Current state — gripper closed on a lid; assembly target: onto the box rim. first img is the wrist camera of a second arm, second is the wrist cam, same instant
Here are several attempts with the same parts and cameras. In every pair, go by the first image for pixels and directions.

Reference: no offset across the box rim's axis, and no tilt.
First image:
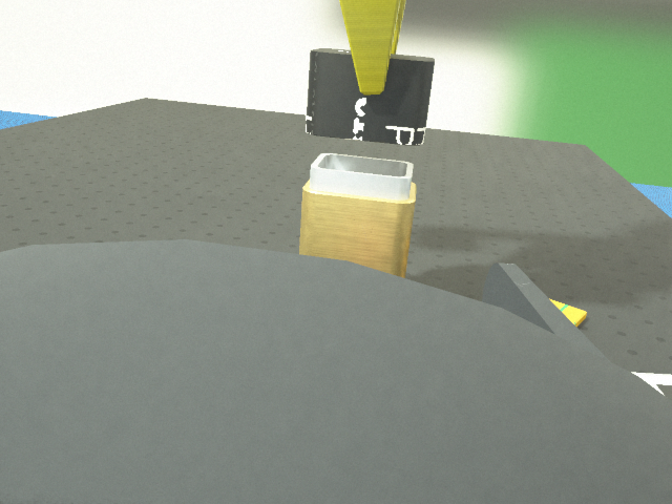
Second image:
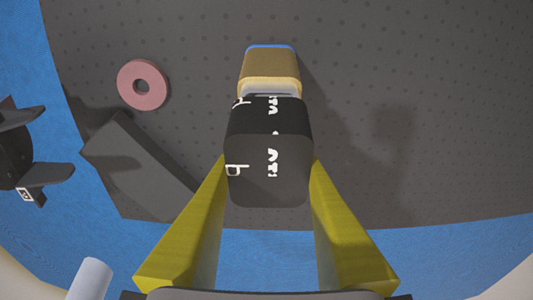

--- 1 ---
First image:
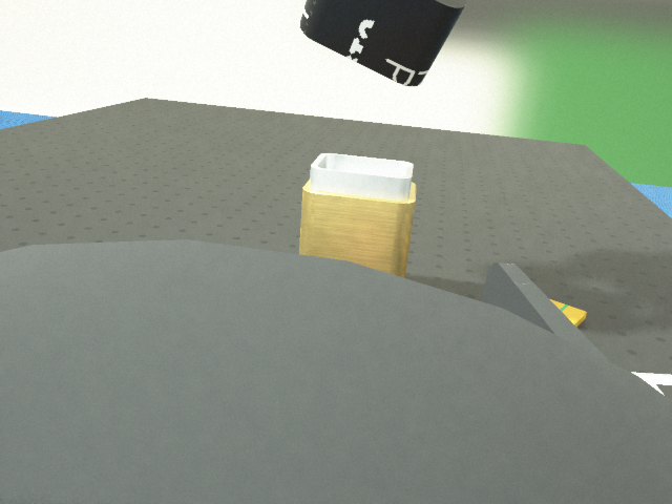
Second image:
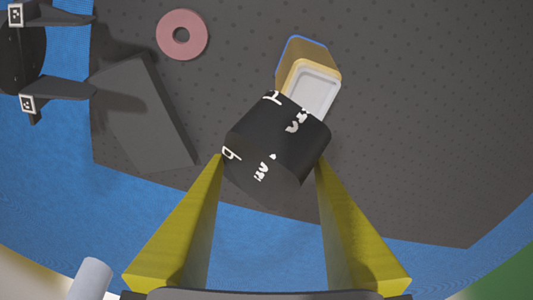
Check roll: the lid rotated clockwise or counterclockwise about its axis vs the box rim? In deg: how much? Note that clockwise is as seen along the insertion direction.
Clockwise, 2°
